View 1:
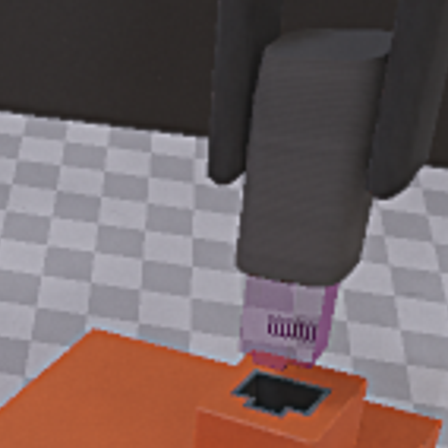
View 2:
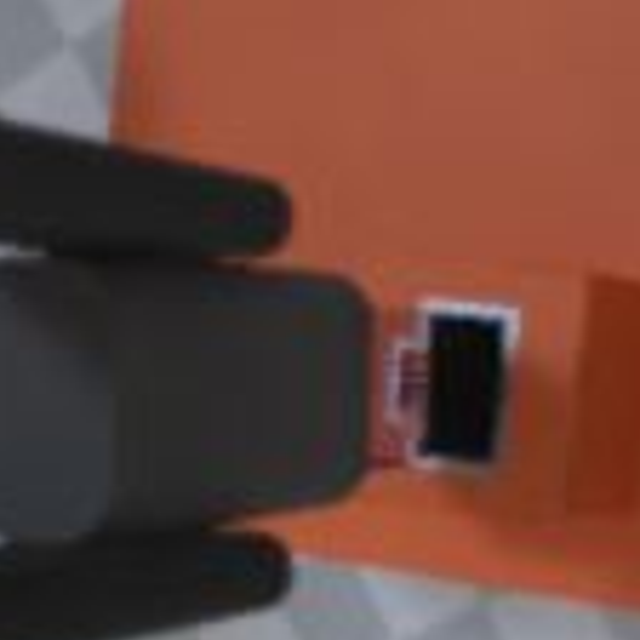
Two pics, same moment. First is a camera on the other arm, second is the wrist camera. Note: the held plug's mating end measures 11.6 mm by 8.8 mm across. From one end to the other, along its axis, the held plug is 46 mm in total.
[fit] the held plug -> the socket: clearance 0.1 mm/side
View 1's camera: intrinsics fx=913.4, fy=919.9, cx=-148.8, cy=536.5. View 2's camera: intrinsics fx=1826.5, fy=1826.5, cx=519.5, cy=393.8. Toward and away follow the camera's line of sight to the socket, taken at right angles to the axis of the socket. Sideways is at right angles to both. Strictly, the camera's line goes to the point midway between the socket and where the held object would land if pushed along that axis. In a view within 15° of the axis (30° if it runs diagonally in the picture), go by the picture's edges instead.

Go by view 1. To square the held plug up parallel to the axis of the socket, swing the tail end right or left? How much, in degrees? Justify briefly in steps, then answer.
Tip at (281, 350)
30 mm back along its center line: (312, 165)
If it were straight, that would be at (303, 167)
The difference has a component of 7.9 px right
At about 7.89 px/mm, that's 7.9 / 7.89 = 1.0 mm
Its tail end leans asin(1.0 / 30) = 2° that way, so its tip points left
So: left, 2 degrees
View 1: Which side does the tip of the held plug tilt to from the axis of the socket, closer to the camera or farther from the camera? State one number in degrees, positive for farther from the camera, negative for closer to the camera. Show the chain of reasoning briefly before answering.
Tip at (281, 350)
30 mm back along its center line: (312, 165)
If it were straight, that would be at (303, 167)
The difference has a component of 2.1 px farther from the camera
At about 3.1 px/mm, that's 2.1 / 3.1 = 0.7 mm
Its tail end leans asin(0.7 / 30) = 1° that way, so its tip points closer to the camera
So: -1
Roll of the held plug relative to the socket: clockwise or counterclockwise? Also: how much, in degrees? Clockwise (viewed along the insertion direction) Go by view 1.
counterclockwise, 4 degrees
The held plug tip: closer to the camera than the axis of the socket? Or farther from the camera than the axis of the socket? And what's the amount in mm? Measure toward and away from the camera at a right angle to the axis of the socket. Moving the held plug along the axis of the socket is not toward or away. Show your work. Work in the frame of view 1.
View 1: tip at (281, 350), socket at (280, 392)
View 2: tip at (389, 384), socket at (461, 387)
Let g be the gap along the axis, d the offset away from view 1's camera, and s the offset to the right in view 1
s ≈ -0.7 mm
In view 1 it looks 6.5 mm out along the axis: 0.82 g + 0.58 d = 6.5
In view 2 it looks 5.5 mm out along the axis: 0.42 g - 0.87 d - 0.27 s = 5.5
Solving: g = 9.1 mm, d = -1.7 mm
So: closer, 1.7 mm
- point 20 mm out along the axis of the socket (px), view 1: (294, 285)
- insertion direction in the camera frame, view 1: [0.21, 0.72, 0.66]
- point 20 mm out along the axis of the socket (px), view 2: (342, 385)
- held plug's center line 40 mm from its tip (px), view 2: (85, 396)
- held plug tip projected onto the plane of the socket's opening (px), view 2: (441, 385)
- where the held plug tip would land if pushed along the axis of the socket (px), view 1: (275, 397)
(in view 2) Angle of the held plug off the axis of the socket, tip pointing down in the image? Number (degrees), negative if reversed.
-1
